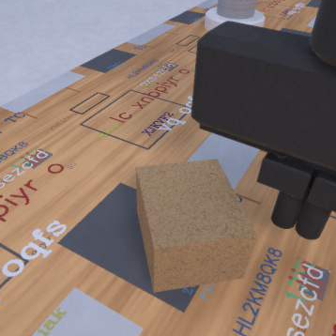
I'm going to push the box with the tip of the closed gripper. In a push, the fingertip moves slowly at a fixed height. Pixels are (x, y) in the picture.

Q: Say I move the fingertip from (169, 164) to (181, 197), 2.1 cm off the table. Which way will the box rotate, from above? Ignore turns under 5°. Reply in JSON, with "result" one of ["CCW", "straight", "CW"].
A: {"result": "straight"}

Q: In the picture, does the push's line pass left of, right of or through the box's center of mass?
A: Through it
